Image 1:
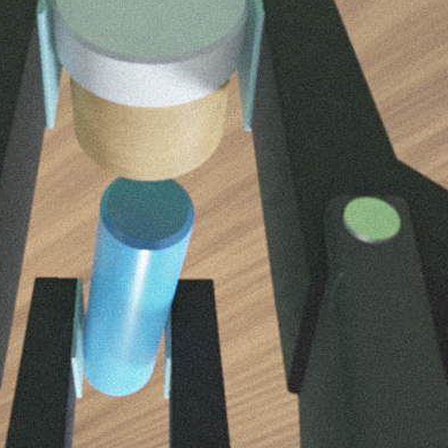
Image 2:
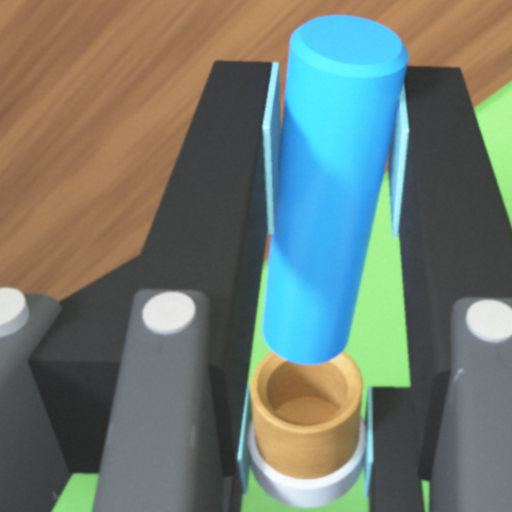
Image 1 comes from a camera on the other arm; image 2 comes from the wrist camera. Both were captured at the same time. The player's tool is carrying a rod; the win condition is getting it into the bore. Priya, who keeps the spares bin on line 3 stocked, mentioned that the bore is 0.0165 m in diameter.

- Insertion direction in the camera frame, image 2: [-0.03, 0.77, 0.64]
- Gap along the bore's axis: 18.0 mm
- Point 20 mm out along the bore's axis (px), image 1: (147, 198)
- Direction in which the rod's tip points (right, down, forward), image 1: [0.14, -0.68, -0.72]
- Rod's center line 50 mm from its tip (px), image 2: (341, 98)
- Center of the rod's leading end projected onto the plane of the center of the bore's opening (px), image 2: (306, 393)

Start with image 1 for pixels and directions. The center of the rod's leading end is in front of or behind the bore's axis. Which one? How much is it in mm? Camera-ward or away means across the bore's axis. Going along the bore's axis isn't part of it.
In front, 2.7 mm

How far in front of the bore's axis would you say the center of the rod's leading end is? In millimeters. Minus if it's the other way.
2.7
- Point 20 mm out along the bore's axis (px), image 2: (306, 315)
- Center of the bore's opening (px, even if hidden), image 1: (149, 121)
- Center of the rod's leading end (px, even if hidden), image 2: (305, 333)

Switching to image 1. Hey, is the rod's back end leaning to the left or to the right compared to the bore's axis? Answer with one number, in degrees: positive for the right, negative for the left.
-6
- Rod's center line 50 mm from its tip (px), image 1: (120, 341)
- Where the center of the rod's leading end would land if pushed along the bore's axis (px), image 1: (149, 135)
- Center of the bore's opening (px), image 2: (307, 382)
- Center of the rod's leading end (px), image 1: (148, 205)
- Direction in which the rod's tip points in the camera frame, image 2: [-0.13, 0.77, 0.63]

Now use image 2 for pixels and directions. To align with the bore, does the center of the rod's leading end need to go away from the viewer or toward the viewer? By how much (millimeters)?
Away, 2.7 mm

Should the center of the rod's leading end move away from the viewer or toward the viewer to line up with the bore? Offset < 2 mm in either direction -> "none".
Away
